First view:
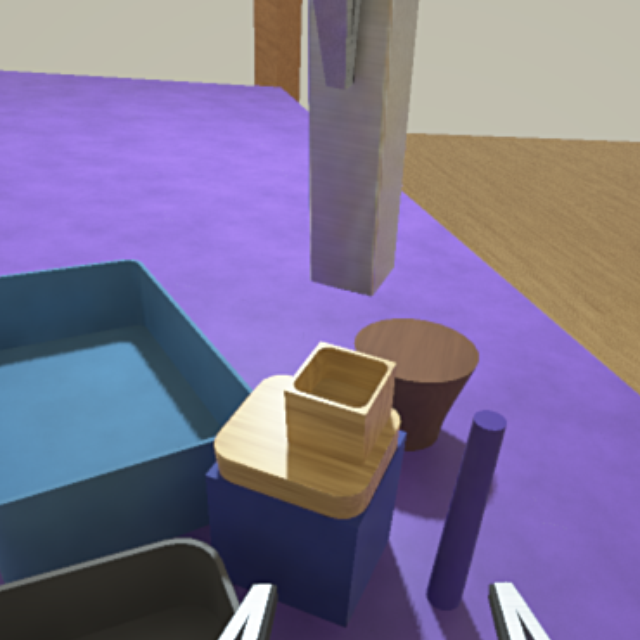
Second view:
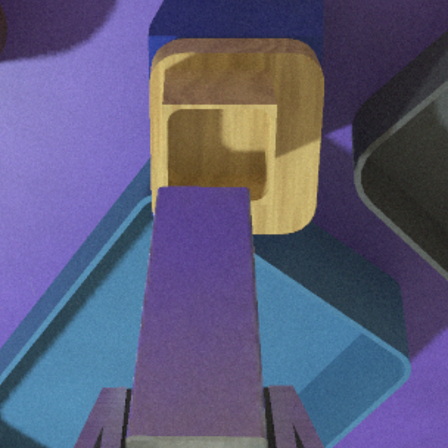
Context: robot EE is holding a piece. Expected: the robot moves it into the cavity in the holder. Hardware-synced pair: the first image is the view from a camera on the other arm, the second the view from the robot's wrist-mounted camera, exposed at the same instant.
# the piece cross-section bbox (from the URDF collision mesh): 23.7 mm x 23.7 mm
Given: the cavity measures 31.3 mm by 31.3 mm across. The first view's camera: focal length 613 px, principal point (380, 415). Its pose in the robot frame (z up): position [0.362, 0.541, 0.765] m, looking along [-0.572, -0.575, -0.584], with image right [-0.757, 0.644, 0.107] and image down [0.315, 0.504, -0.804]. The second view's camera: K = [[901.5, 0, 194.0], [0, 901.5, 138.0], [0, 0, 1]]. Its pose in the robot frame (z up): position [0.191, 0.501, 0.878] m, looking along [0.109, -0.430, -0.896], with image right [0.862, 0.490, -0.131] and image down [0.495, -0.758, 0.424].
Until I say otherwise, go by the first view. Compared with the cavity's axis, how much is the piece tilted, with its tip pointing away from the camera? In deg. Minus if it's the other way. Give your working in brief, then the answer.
If it were straight, the piece would be seen about 60° from end-on
It's seen about 61° from end-on
Its tail end leans 61 - 60 = 1° farther from the camera, so its tip points closer to the camera
So: -1
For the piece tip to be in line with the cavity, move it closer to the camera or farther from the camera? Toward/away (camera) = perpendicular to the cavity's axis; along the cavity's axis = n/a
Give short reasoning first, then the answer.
The first view: tip at (352, 274), cavity at (341, 375)
The second view: tip at (203, 225), cavity at (218, 156)
Let g be the gap along the axis, d the offset away from the first view's camera, and s the offset to the right in the first view
s ≈ 3.1 mm
In the first view it looks 36.0 mm out along the axis: 0.77 g + 0.64 d - 0.01 s = 36.0
In the second view it looks -5.1 mm across the axis (right is positive): -0.95 d - 0.31 s = -5.1
Solving: g = 43.2 mm, d = 4.4 mm
So: Closer
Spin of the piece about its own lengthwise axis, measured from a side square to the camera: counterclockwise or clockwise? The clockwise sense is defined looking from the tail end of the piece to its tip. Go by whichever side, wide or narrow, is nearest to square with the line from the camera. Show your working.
Across its tip, its midline runs from (323, 267) to (382, 281)
Square to the camera, that would run from (320, 272) to (384, 276)
So it's rolled about 21° clockwise
So: Clockwise
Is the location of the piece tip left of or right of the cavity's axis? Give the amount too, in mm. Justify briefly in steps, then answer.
Tip at (352, 274), cavity at (341, 375)
Gap along the axis ≈ 43.2 mm
Pushed straight in, it lands at (349, 369)
Its miss has a component of 7.8 px right
Scale that way ≈ 2.5 px/mm
Offset = 7.8 / 2.5 = 3.1 mm
So: Right, 3.1 mm
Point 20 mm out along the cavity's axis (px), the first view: (342, 334)
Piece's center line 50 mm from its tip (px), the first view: (359, 125)
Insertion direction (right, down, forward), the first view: [-0.06, 0.73, 0.68]
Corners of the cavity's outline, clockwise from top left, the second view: (166, 108), (272, 108), (268, 201), (167, 201)
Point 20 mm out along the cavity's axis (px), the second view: (220, 187)
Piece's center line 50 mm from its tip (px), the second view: (200, 348)
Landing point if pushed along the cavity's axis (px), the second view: (201, 152)
